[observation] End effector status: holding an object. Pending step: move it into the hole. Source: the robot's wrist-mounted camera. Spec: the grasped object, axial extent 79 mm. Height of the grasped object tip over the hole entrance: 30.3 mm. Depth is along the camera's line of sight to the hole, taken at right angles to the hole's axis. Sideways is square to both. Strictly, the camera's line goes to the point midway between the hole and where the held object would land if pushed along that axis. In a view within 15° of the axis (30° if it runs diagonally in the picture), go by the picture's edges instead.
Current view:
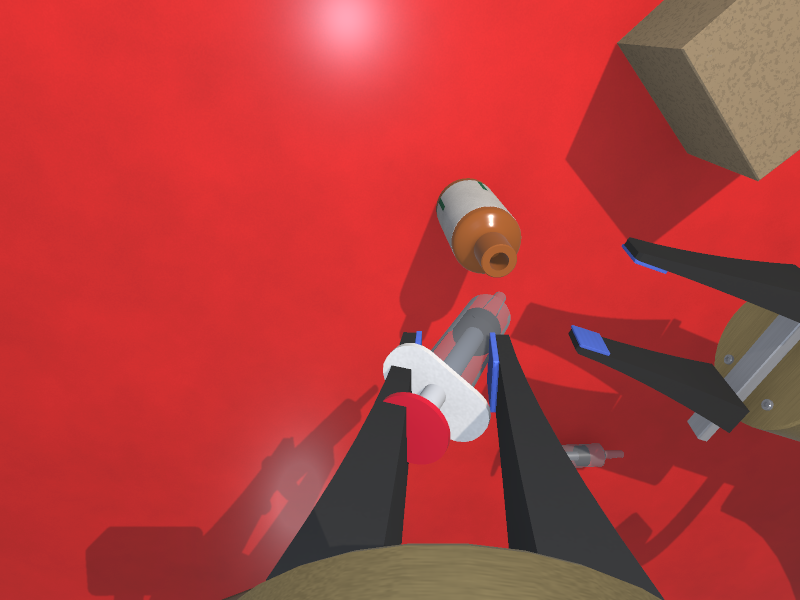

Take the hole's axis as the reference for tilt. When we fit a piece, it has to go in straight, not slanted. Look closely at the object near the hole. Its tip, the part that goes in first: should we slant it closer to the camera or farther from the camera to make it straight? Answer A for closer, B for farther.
A

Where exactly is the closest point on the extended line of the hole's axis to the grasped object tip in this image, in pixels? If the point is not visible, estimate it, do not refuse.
[522, 297]

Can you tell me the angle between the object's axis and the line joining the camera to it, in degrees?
26

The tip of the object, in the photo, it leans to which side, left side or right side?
right

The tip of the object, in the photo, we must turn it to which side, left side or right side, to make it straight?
left

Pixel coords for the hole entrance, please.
[499, 261]

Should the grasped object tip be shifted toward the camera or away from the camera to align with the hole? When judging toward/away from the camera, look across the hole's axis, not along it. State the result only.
Away

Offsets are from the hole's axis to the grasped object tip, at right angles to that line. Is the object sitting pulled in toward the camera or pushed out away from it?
Pulled in toward the camera, 4.5 mm.

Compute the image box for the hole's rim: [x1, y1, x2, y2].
[489, 252, 509, 270]

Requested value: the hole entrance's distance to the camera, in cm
21.1 cm

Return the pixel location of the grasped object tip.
[499, 297]

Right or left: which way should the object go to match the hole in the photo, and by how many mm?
Right, 6.3 mm

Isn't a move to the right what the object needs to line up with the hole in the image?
Yes

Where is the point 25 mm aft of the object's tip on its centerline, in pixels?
[479, 327]

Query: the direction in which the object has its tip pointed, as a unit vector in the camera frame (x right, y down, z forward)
[0.40, -0.37, 0.84]

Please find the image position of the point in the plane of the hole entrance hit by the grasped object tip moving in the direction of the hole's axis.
[480, 261]
